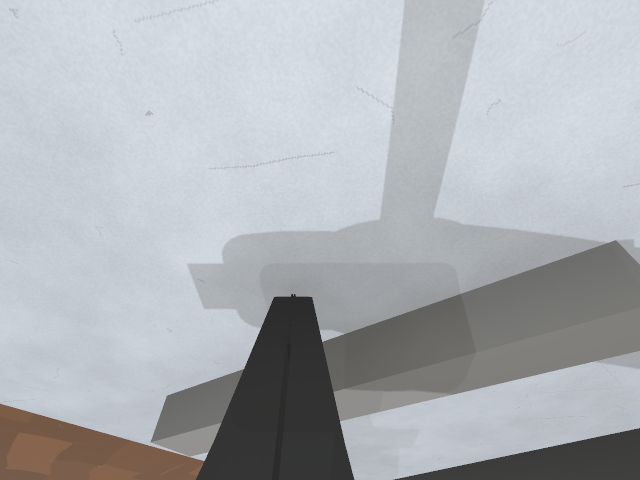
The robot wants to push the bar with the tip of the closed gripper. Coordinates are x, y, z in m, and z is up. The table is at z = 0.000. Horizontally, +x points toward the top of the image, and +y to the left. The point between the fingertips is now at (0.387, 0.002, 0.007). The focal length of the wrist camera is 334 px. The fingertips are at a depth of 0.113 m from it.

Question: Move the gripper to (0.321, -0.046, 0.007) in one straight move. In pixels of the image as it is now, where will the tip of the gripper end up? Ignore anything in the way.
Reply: (405, 393)

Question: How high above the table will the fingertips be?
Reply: 0.007 m

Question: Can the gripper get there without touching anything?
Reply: No.

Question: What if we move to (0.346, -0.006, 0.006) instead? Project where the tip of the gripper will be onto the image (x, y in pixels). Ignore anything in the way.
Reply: (318, 363)

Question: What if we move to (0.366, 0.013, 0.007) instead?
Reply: (269, 339)

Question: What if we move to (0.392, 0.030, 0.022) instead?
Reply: (198, 334)
